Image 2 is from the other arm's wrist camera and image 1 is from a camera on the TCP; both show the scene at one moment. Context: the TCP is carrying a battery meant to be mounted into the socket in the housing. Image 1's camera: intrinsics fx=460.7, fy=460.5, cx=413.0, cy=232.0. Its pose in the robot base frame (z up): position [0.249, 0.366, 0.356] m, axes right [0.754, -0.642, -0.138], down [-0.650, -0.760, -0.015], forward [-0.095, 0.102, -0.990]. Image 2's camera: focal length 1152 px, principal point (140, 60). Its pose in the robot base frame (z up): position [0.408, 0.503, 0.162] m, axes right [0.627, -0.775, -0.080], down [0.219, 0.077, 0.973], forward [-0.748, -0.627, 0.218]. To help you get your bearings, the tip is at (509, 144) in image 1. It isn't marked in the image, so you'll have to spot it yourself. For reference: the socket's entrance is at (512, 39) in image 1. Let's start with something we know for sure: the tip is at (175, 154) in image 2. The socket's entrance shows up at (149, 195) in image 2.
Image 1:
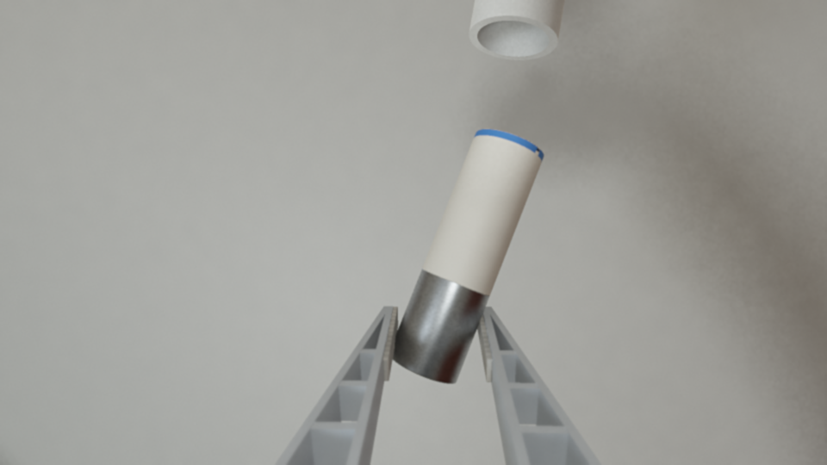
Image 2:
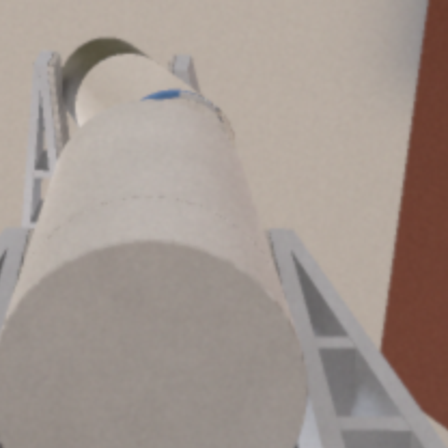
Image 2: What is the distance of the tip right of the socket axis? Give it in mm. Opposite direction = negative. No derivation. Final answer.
4.1
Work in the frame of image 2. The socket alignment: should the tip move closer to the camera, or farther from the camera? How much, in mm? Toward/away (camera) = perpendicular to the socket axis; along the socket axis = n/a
closer, 2.3 mm
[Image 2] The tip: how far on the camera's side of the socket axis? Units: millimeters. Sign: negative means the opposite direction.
-2.3
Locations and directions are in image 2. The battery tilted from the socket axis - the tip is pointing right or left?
right
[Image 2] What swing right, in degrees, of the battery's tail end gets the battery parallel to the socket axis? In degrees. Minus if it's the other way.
11.5
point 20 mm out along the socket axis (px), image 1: (501, 103)
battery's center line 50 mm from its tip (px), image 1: (447, 303)
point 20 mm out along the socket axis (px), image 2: (149, 160)
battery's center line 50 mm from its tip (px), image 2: (121, 99)
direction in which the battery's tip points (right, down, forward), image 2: [0.19, 0.15, -0.97]
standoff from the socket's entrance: 32.4 mm
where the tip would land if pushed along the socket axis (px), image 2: (180, 210)
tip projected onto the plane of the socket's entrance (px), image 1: (527, 38)
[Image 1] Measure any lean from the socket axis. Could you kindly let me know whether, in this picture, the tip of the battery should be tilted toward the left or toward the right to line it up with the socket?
The tip should be tilted toward the left.
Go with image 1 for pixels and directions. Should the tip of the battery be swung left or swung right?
It should be swung left.
